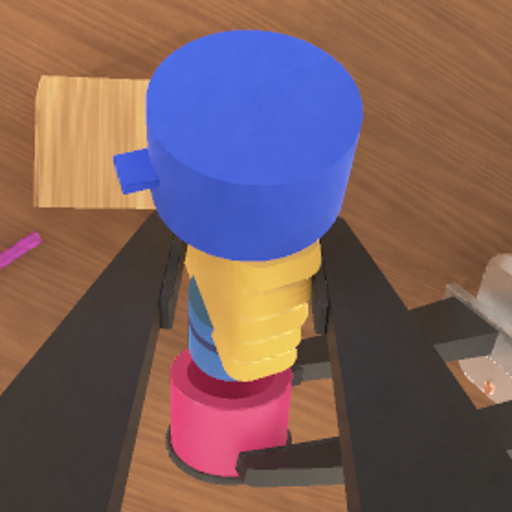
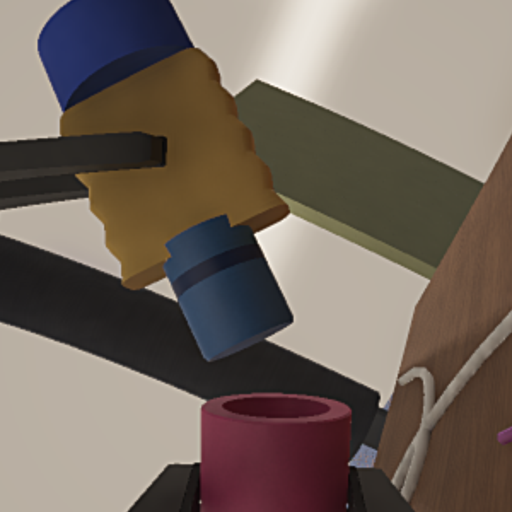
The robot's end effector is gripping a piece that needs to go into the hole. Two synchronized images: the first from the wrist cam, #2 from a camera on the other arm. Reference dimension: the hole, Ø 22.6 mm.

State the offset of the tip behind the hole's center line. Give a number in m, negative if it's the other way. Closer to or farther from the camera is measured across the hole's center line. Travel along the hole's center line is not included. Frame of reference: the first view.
-0.006
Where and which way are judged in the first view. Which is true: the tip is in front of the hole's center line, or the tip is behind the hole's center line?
in front
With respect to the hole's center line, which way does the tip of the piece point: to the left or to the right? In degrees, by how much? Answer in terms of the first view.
left, 2°
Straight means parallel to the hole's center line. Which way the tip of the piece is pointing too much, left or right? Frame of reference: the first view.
It points too much to the left.
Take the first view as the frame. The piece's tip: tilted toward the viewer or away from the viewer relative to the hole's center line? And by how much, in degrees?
away, 28°
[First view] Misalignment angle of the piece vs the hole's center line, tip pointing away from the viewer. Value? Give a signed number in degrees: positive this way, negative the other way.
+28
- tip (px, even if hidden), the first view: (231, 344)
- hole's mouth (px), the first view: (231, 371)
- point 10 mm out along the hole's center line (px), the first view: (232, 339)
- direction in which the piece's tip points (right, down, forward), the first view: [-0.01, 0.72, 0.69]
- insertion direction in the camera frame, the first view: [-0.01, 0.96, 0.27]
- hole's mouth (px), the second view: (276, 406)
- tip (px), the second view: (251, 341)
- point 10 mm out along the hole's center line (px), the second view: (277, 358)
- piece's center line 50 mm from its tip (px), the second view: (155, 137)
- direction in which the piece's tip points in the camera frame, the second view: [0.42, 0.90, -0.09]
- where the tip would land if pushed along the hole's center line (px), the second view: (249, 403)
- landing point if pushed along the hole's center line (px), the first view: (229, 386)
